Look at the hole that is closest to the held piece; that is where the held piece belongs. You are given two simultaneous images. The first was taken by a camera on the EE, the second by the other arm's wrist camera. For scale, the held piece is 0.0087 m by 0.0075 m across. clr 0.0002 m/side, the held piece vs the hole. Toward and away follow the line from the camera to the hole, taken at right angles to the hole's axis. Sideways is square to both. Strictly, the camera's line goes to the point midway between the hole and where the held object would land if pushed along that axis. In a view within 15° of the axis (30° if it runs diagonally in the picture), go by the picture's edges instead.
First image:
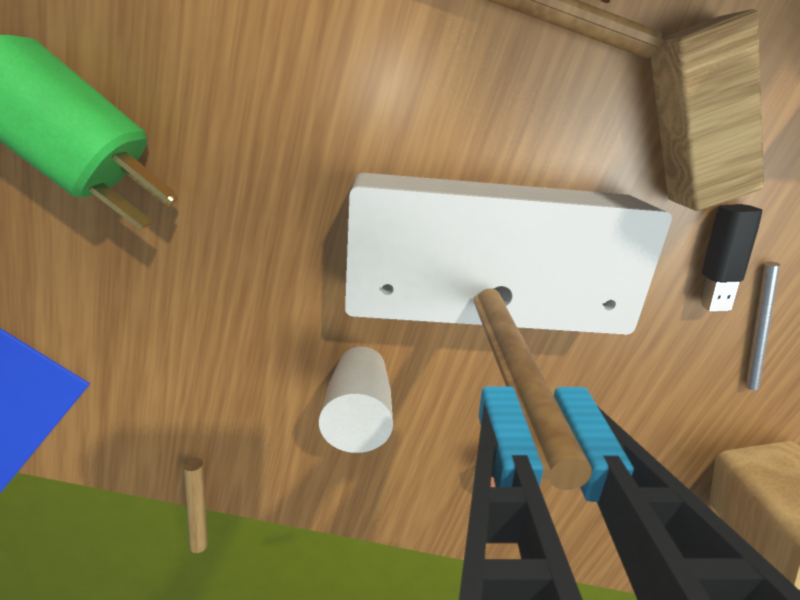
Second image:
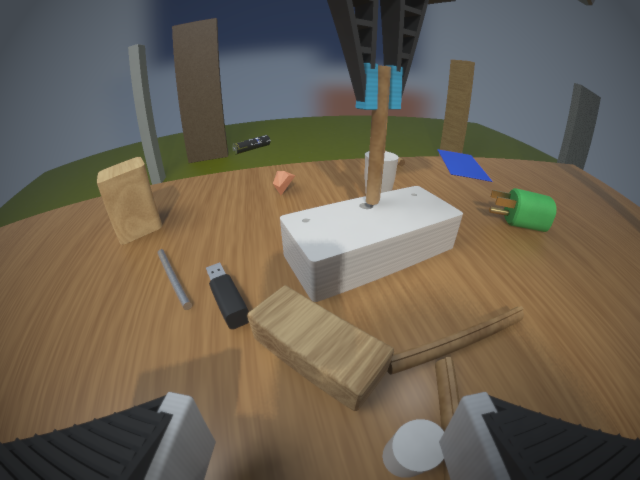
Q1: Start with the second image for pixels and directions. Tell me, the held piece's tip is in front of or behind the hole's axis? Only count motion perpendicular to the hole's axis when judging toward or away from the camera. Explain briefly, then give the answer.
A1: The second image: tip at [372, 201], hole at [366, 205]
The first image: tip at [488, 299], hole at [500, 297]
Let g be the gap along the axis, d the offset away from the second image's camera, and s the offset to the right in the second image
s ≈ 3.1 mm
In the second image it looks 2.6 mm out along the axis: 0.89 g + 0.46 d - 0.01 s = 2.6
In the first image it looks -3.4 mm across the axis (right is positive): -0.95 d - 0.32 s = -3.4
Solving: g = 1.6 mm, d = 2.5 mm
=> behind
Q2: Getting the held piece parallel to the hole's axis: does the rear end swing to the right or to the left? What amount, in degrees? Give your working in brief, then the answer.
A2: Tip at [372, 201]
50 mm back along its center line: [379, 112]
If it were straight, that would be at [379, 112]
The difference has a component of 0.0 px to the left
At about 2.03 px/mm, that's 0.0 / 2.03 = 0.0 mm
Its rear end leans asin(0.0 / 50) = 0° that way
=> 0 degrees
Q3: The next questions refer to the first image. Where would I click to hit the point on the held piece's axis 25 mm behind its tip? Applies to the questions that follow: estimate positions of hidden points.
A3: [506, 337]
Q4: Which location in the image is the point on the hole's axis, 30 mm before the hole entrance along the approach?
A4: [524, 344]
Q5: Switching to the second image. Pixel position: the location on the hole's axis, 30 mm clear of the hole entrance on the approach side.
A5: [370, 154]
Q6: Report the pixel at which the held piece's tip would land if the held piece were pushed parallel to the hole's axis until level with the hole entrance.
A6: [371, 204]
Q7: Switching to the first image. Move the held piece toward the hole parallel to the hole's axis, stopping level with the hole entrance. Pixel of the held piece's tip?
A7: [487, 296]
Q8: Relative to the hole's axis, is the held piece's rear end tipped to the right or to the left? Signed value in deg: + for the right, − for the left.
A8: 0
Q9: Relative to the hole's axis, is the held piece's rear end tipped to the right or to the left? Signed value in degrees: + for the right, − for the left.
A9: 0
